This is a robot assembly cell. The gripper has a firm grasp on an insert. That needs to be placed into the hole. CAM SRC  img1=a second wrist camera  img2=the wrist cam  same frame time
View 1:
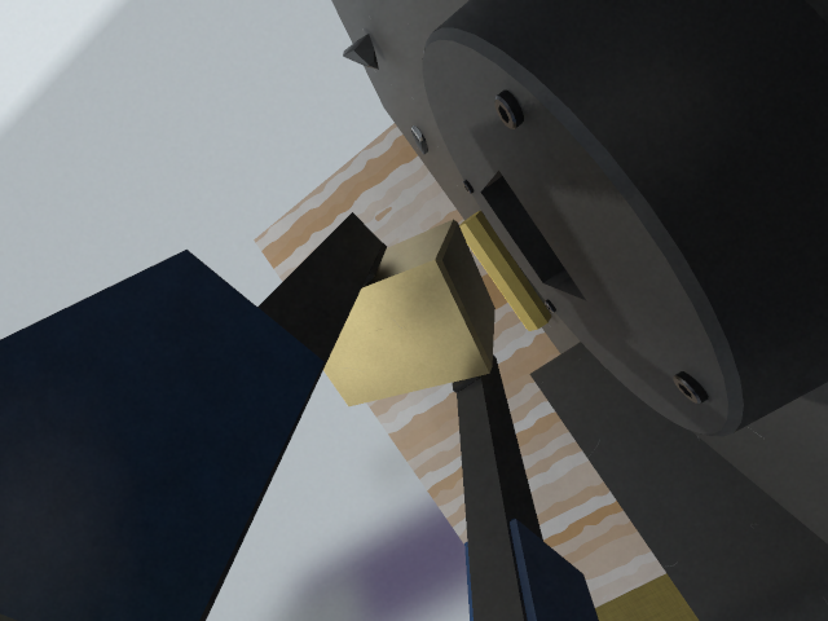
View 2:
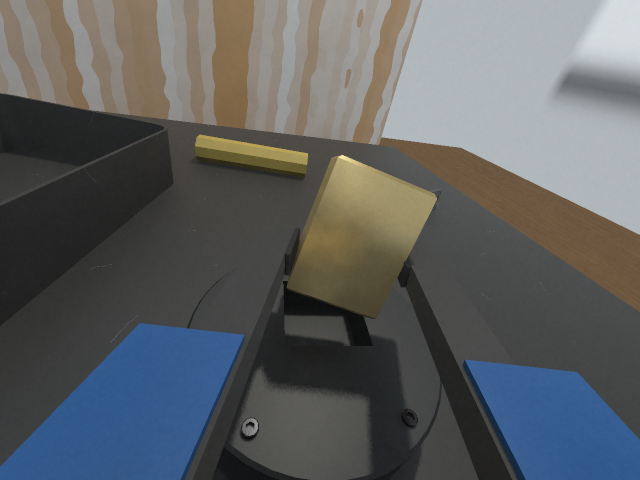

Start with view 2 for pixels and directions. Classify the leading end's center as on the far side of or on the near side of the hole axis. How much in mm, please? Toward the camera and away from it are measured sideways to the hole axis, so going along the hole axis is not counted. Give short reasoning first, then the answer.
View 2: leading end at [328, 285], hole at [324, 310]
View 1: leading end at [473, 288], hole at [525, 238]
Let g be the gap along the axis, d the offset away from view 2's camera, and s the offset to the right in view 2
s ≈ -1.2 mm
In view 2 it looks 10.8 mm out along the axis: 0.68 g + 0.73 d = 10.8
In view 1 it looks 20.4 mm out along the axis: 0.98 g + 0.16 d - 0.09 s = 20.4
Solving: g = 21.6 mm, d = -5.3 mm
So: 5.3 mm to the near side
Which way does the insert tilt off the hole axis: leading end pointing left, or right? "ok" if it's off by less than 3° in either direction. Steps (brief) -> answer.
Leading end at [328, 285]
50 mm back along its center line: [376, 176]
If it were straight, that would be at [358, 178]
The difference has a component of 17.8 px right
At about 2.74 px/mm, that's 17.8 / 2.74 = 6.5 mm
Its tail end leans asin(6.5 / 50) = 7° that way, so its leading end points left
So: Left
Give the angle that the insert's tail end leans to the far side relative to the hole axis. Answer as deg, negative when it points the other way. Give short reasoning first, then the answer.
If it were straight, the insert would be seen about 48° from end-on
It's seen about 68° from end-on
Its tail end leans 68 - 48 = 20° to the far side, so its leading end points to the near side
So: 20
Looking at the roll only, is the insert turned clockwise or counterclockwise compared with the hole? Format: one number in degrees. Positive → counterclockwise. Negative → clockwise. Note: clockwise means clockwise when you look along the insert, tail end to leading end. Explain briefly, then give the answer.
Across its leading end, its midline runs from [292, 272] to [363, 297]
Matched to the hole, that would run from [292, 275] to [361, 294]
So it's rolled about 12° clockwise
So: -12
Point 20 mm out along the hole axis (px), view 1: [470, 276]
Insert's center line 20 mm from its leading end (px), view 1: [416, 308]
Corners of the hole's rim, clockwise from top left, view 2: [283, 280], [353, 284], [373, 345], [285, 346]
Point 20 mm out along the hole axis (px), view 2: [332, 281]
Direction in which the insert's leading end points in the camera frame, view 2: [-0.37, 0.90, 0.25]
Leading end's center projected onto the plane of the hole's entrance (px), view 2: [319, 317]
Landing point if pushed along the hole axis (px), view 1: [534, 246]
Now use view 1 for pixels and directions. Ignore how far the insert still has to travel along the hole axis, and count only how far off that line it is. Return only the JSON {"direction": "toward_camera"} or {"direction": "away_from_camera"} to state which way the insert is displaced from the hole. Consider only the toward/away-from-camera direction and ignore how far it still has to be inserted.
{"direction": "toward_camera"}
